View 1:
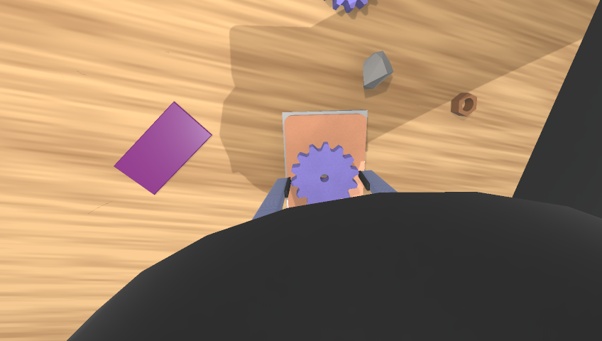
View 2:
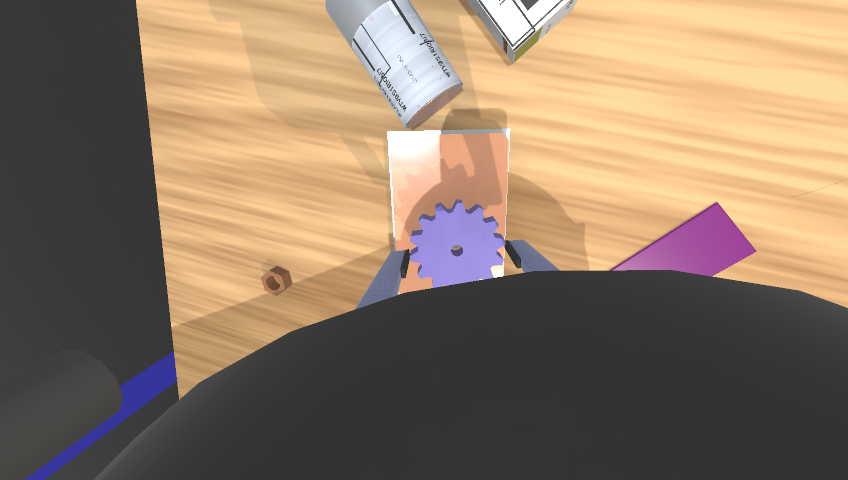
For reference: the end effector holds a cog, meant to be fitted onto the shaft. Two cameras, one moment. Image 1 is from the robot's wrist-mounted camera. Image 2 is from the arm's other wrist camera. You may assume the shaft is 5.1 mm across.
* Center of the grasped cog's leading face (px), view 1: (323, 173)
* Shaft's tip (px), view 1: (324, 173)
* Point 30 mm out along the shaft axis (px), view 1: (327, 189)
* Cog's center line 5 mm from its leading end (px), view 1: (324, 176)
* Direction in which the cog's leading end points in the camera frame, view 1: [0.02, -0.30, 0.95]
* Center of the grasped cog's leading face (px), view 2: (456, 244)
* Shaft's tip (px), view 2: (454, 243)
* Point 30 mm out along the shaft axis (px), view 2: (458, 267)
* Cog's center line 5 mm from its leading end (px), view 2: (456, 247)
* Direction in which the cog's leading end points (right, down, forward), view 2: [0.02, -0.30, 0.95]
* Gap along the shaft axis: 1.5 mm
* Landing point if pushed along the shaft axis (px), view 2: (455, 243)
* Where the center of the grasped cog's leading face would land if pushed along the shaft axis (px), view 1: (323, 173)
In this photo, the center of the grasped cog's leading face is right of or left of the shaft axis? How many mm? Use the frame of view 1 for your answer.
0.6 mm left
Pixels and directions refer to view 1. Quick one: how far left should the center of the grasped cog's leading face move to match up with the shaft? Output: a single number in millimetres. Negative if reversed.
-0.6
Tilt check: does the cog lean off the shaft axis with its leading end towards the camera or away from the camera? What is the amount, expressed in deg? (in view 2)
0°
